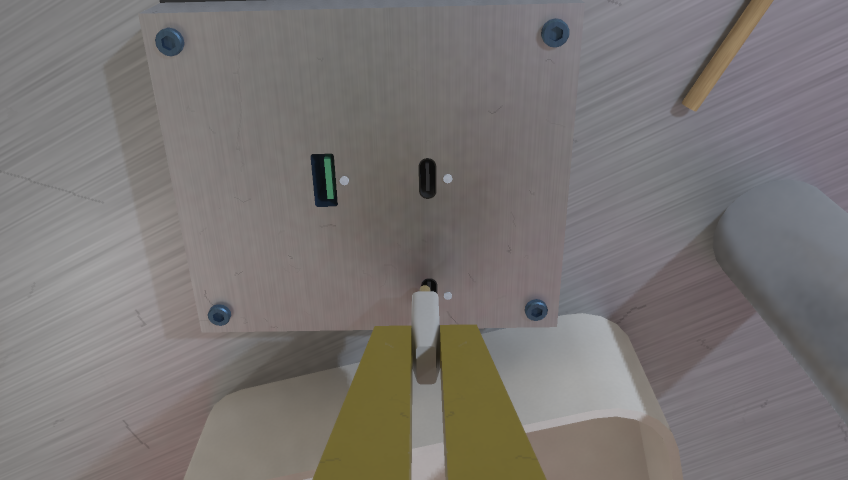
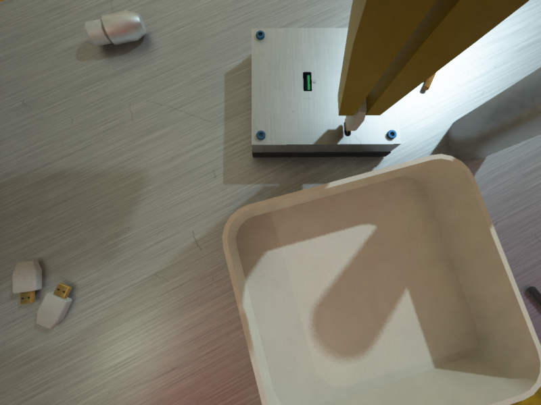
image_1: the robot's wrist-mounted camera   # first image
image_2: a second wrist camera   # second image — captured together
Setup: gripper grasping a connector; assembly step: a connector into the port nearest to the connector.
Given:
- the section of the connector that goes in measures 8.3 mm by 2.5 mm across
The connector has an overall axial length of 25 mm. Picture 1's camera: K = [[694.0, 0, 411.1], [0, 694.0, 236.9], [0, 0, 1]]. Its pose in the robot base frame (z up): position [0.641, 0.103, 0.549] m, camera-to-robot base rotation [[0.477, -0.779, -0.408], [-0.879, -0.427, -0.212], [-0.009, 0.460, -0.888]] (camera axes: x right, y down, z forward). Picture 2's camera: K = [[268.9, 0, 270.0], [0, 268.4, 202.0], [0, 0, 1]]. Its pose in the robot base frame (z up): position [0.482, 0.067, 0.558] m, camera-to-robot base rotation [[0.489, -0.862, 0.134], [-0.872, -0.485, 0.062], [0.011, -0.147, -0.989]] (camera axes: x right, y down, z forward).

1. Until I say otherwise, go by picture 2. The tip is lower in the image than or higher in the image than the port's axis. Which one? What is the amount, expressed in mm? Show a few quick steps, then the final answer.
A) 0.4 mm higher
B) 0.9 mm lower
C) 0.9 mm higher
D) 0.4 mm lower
Tip at (347, 124), port at (347, 128)
Gap along the axis ≈ 3.3 mm
Pushed straight in, it lands at (345, 127)
Its miss has a component of 1.5 px toward the top of the picture
Scale that way ≈ 1.6 px/mm
Offset = 1.5 / 1.6 = 0.9 mm
Answer: C
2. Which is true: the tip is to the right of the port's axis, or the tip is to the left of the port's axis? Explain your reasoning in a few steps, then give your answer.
Tip at (347, 124), port at (347, 128)
Gap along the axis ≈ 3.3 mm
Pushed straight in, it lands at (345, 127)
Its miss has a component of 1.8 px to the left
Scale that way ≈ 1.68 px/mm
Offset = 1.8 / 1.68 = 1.1 mm
Answer: Left
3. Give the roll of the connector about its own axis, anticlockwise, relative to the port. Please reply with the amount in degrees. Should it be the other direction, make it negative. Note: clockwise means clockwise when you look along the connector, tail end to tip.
0
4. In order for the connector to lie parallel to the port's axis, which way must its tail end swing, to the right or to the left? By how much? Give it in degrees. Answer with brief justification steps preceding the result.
Tip at (347, 124)
10 mm back along its center line: (352, 116)
If it were straight, that would be at (352, 116)
The difference has a component of 0.0 px to the right
At about 1.83 px/mm, that's 0.0 / 1.83 = 0.0 mm
Its tail end leans asin(0.0 / 10) = 0° that way
Answer: 0°
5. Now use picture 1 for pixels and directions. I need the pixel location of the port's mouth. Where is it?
(429, 295)
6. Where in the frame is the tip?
(425, 299)
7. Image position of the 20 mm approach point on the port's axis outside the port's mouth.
(430, 345)
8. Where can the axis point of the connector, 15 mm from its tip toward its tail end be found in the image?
(425, 337)
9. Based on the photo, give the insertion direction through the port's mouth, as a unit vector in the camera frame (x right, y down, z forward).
[0.01, -0.46, 0.89]
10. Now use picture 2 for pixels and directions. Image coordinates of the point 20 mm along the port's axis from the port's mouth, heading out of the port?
(358, 112)
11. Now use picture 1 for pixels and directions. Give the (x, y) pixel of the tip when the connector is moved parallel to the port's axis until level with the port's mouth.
(424, 292)
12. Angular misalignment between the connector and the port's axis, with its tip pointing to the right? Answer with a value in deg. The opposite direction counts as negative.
0
